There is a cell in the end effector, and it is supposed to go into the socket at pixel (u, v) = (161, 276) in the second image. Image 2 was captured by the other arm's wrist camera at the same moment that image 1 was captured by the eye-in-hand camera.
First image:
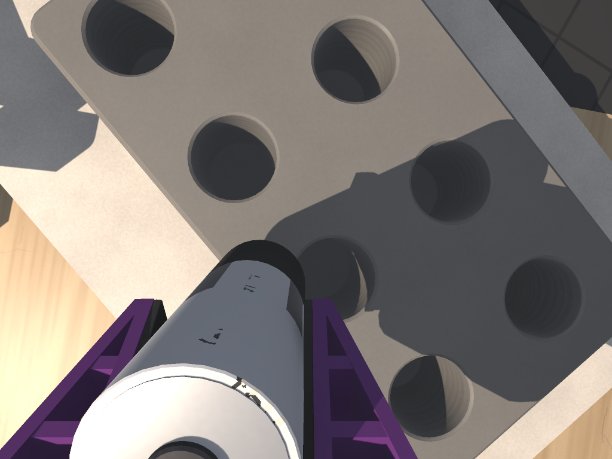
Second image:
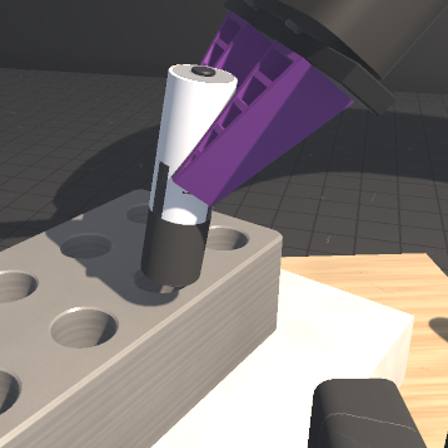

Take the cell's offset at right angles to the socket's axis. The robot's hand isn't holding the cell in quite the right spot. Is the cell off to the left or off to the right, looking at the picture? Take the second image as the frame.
It's off to the right.
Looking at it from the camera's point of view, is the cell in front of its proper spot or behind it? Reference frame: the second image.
front
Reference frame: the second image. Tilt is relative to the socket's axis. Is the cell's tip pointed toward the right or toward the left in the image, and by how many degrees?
Toward the left, 8°
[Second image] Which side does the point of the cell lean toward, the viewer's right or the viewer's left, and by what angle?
The viewer's left, 8°
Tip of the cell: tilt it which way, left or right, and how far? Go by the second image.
8° to the right
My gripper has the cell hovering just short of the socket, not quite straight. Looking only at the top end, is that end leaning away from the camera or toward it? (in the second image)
Toward the camera.
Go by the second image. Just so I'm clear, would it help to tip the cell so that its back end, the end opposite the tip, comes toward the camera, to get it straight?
No
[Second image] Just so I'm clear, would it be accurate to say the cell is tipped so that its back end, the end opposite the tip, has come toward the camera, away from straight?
Yes
